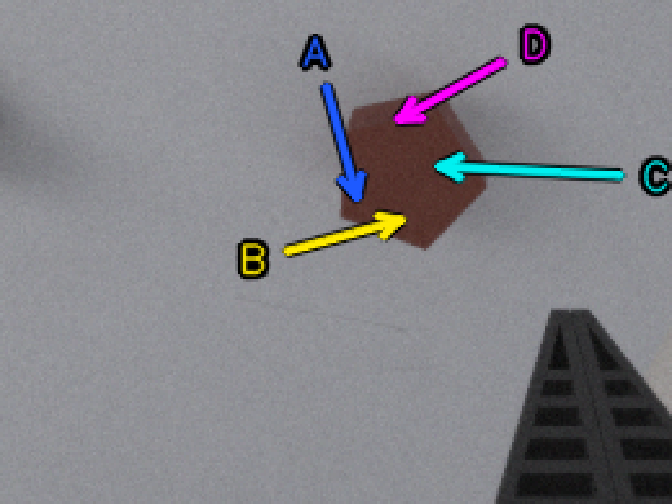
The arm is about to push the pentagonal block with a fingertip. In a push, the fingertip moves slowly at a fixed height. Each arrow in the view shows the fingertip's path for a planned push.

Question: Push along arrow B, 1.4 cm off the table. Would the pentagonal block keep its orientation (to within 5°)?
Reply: No
